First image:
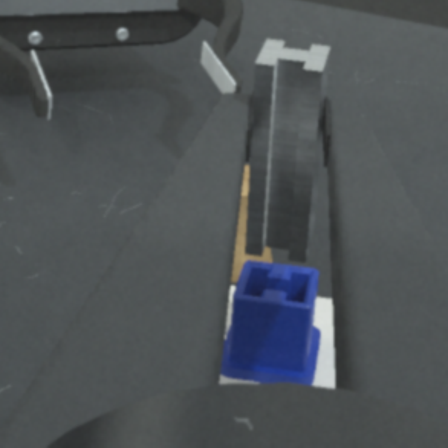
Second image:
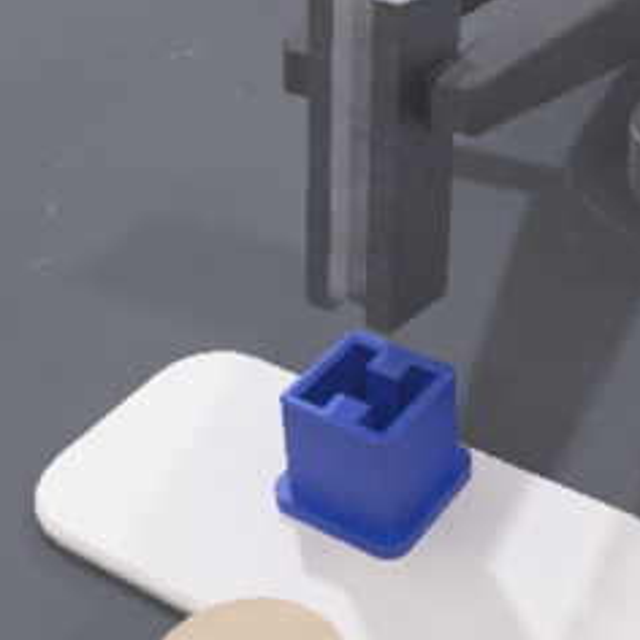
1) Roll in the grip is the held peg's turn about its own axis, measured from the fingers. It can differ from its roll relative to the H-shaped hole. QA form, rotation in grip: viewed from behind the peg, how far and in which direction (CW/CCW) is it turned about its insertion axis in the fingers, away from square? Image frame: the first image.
8° CW
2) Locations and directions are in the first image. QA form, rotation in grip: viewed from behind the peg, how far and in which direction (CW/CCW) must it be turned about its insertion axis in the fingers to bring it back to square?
8° CCW
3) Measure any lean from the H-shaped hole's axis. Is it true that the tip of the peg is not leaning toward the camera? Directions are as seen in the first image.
Yes
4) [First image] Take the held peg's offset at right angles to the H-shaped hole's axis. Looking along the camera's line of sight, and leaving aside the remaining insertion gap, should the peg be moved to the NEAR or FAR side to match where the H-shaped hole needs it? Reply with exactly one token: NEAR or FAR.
FAR
